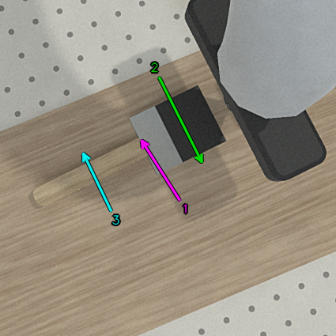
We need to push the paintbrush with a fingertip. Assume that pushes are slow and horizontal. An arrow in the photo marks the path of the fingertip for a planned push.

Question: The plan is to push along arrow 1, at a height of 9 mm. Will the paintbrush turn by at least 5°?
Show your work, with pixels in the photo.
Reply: The push goes from [179, 199] to [141, 140].
In the photo, it goes mostly up.
The center of mass is at [145, 145].
The push's line passes through the center of mass.
Pushing up, through the center of mass, slides it with almost no turn.
Answer: No
